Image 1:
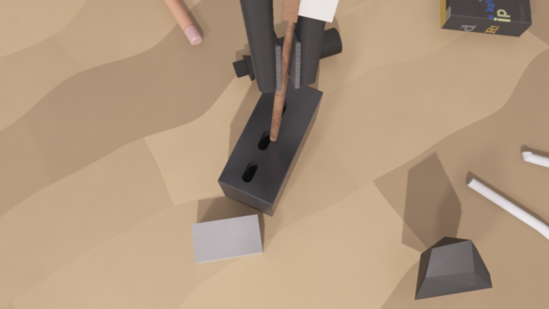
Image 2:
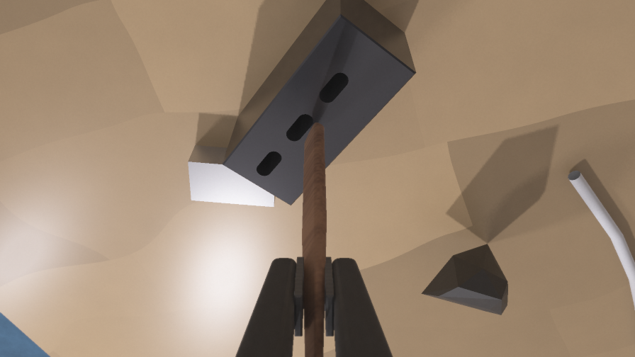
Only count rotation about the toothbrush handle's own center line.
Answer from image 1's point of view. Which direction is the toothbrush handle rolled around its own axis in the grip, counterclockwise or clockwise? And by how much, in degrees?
clockwise, 25°
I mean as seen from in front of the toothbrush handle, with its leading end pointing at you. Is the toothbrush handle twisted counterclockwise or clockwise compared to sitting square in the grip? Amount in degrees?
counterclockwise, 25°
